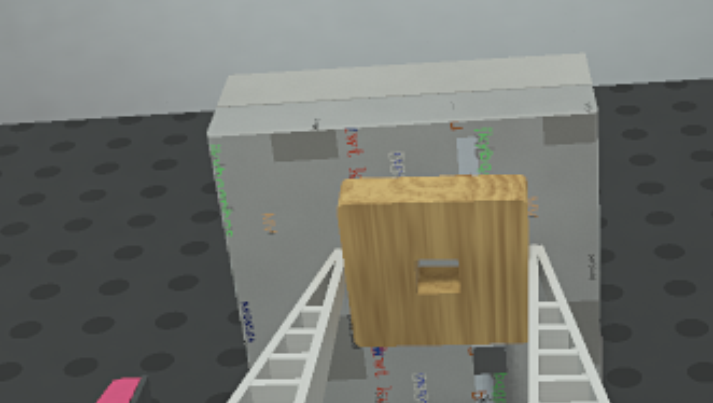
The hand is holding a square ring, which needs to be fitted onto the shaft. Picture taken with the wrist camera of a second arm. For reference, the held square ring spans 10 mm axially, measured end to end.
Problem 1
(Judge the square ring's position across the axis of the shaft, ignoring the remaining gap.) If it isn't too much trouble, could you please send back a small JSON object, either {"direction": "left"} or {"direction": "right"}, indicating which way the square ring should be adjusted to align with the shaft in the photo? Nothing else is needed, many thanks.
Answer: {"direction": "right"}
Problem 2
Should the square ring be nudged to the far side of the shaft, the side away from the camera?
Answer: Yes
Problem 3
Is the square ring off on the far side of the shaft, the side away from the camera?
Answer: No
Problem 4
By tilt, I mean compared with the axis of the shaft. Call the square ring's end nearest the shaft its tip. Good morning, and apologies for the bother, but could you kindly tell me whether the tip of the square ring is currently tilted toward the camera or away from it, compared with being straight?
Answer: Toward
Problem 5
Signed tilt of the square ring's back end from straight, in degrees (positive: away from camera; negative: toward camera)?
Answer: +8°
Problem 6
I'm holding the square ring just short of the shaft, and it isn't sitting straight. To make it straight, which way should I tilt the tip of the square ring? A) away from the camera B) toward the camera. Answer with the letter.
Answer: A
